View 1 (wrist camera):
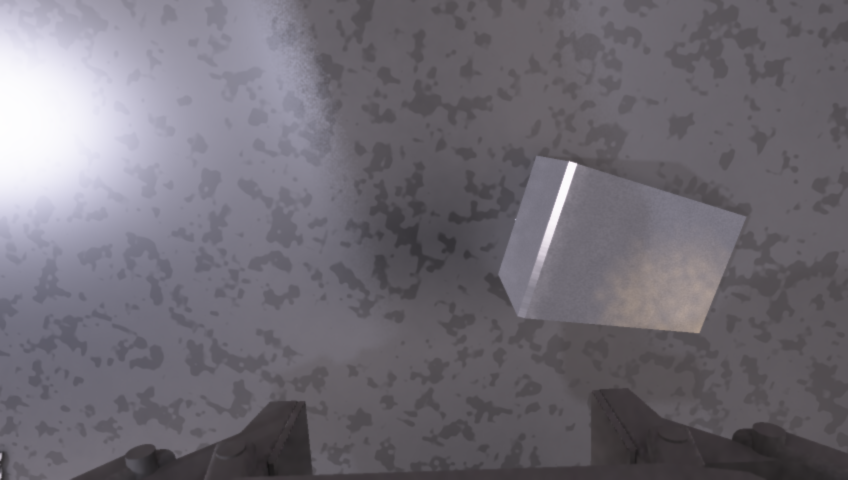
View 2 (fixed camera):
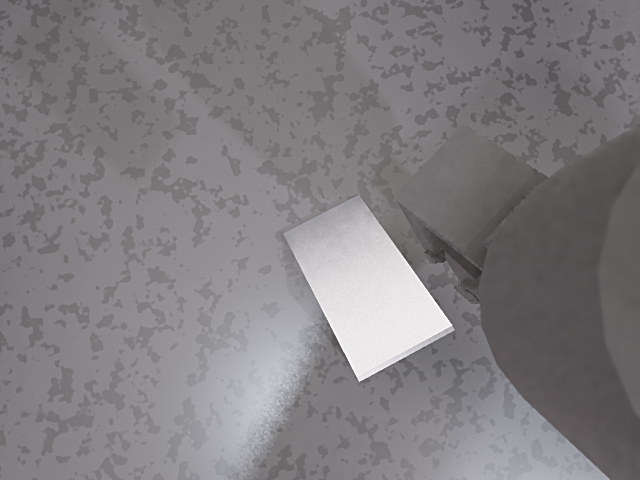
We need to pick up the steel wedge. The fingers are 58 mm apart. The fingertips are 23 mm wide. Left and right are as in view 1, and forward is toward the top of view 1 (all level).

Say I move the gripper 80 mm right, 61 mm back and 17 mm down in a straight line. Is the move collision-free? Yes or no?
Yes
